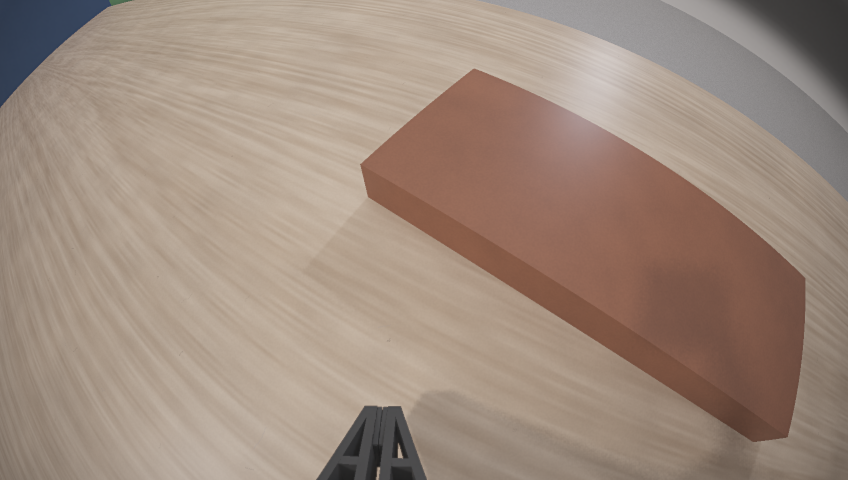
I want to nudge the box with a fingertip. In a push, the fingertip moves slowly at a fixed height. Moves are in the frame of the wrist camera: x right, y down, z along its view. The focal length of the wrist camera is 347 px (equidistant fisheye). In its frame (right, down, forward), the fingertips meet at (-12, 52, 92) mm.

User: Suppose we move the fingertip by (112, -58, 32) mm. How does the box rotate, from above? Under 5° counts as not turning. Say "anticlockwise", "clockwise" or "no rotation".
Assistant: no rotation

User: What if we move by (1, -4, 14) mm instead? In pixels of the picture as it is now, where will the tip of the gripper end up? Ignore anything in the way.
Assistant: (392, 387)

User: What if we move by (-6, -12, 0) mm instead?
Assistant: (362, 380)
